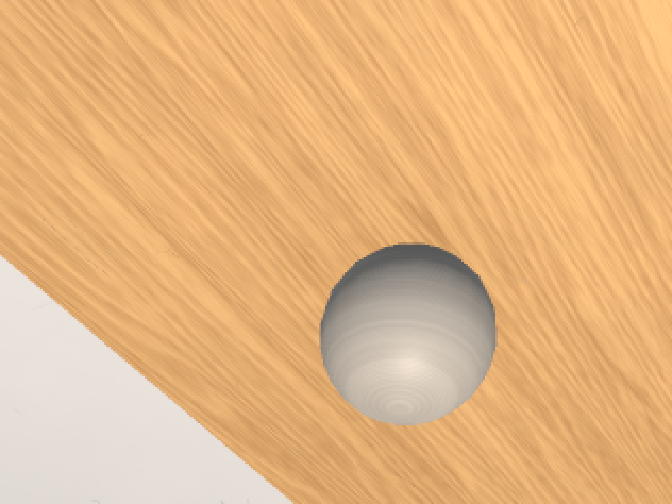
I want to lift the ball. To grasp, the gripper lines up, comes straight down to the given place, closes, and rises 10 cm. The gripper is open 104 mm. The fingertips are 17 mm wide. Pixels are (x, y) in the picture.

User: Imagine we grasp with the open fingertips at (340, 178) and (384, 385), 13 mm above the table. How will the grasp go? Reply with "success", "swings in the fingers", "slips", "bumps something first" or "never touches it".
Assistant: success
